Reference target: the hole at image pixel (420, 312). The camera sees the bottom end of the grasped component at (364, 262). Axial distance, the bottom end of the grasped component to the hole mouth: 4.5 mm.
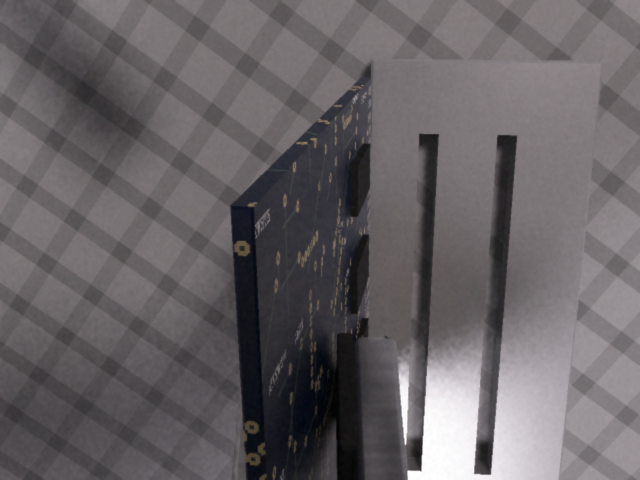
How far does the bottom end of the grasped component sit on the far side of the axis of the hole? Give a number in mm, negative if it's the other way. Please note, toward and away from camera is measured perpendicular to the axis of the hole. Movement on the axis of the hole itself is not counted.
-11.4

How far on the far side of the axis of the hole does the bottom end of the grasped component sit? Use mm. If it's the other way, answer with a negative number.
-11.4

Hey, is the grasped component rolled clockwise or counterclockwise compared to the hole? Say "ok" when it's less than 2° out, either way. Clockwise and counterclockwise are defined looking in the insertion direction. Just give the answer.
ok

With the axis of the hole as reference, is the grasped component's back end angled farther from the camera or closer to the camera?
Farther

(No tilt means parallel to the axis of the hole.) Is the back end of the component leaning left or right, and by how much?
Left, 6.6°

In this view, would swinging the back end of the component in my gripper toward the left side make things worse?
Yes
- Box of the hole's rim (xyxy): [404, 133, 438, 471]
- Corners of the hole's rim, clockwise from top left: (419, 133), (438, 134), (421, 471), (404, 470)
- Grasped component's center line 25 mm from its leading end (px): (343, 329)
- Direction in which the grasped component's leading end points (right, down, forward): [0.18, -0.33, 0.93]
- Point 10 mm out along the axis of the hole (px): (424, 333)
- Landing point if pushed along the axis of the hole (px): (365, 255)
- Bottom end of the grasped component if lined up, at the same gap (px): (422, 321)
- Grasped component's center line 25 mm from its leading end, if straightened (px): (362, 313)
